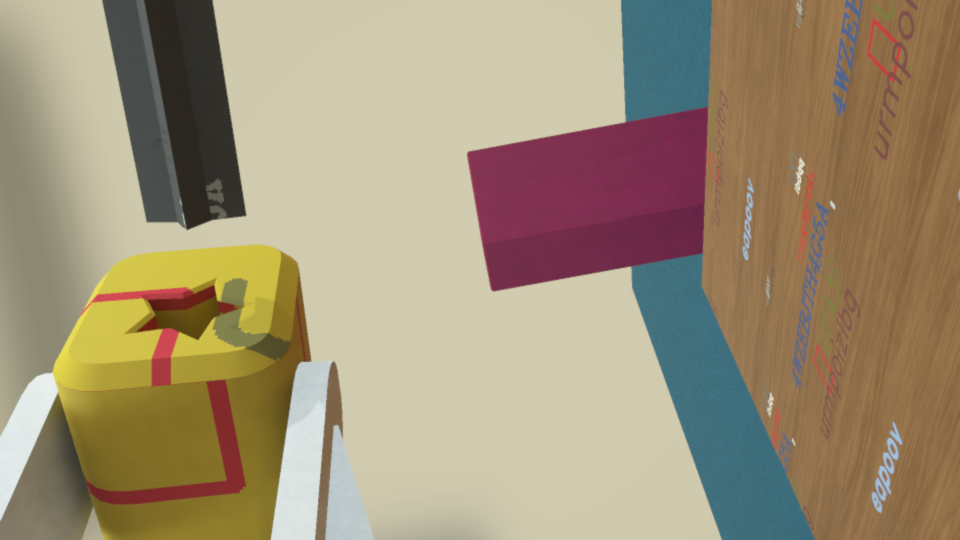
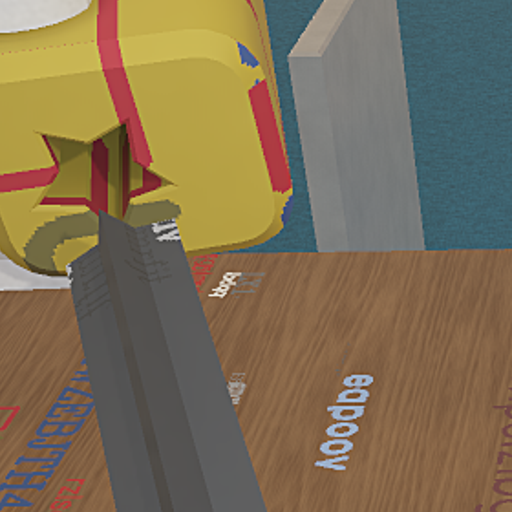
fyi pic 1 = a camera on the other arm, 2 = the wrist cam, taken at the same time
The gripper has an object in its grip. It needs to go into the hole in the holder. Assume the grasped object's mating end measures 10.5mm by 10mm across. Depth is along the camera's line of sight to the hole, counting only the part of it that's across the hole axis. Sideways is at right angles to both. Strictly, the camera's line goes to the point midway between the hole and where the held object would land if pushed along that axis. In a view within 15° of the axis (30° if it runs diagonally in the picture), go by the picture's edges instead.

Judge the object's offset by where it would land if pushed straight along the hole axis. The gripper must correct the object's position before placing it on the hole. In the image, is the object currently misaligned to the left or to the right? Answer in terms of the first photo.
To the right
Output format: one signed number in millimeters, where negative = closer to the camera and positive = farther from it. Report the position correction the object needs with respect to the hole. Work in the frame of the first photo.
-1.3
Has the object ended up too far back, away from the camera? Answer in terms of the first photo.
Yes
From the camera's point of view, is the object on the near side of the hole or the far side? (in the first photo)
The far side.
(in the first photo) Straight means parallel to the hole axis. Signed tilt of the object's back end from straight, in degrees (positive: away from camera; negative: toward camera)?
+7.2°
